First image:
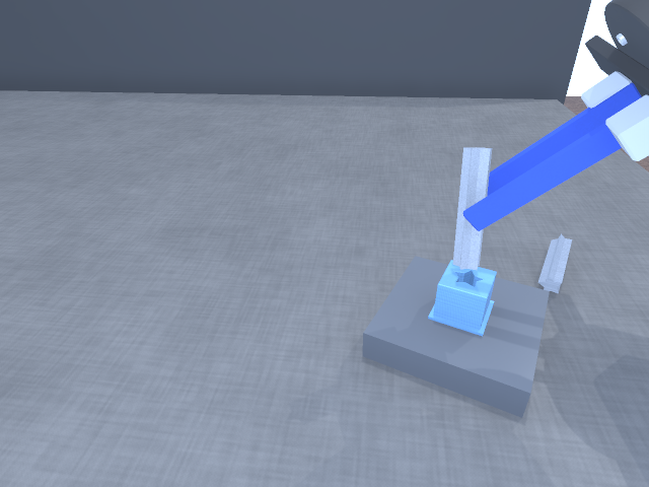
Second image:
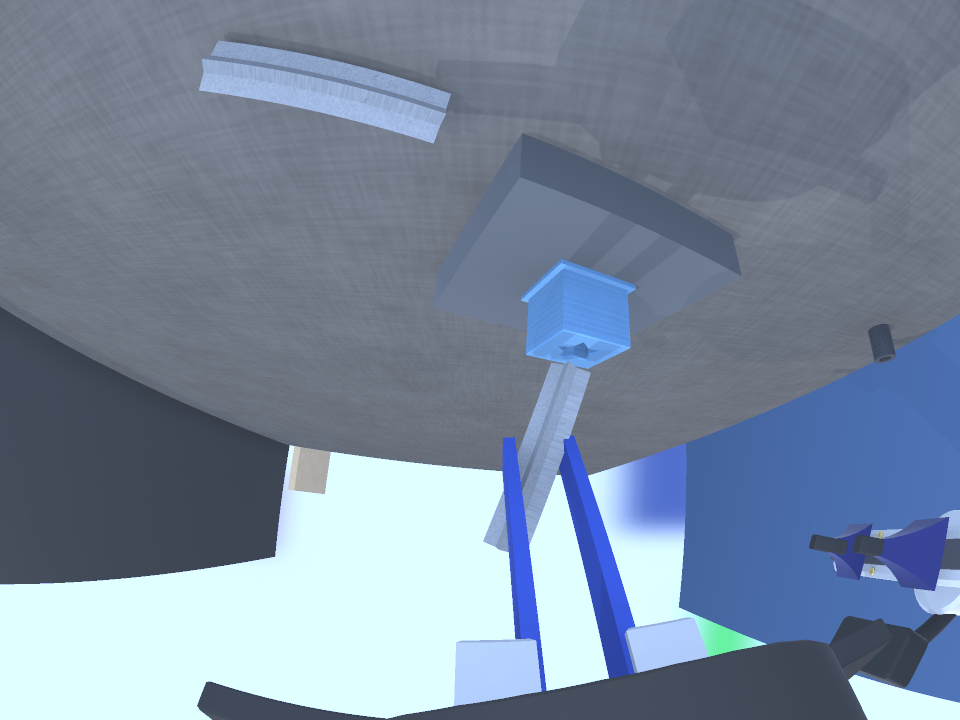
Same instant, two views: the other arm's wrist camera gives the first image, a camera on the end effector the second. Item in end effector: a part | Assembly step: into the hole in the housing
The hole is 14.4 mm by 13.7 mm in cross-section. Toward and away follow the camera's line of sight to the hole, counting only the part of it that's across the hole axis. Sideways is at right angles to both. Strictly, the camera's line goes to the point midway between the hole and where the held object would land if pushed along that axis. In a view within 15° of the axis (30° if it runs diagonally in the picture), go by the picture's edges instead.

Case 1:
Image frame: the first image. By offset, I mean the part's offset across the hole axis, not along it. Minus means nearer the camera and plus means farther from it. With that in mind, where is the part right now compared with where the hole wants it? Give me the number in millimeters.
+1 mm
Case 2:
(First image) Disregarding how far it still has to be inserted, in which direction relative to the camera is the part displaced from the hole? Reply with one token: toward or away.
away
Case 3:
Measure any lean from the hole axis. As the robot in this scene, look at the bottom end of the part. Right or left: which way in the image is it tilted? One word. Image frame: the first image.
right
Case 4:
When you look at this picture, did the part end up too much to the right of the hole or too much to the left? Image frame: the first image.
left
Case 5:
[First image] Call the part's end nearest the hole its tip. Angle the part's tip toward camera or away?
away
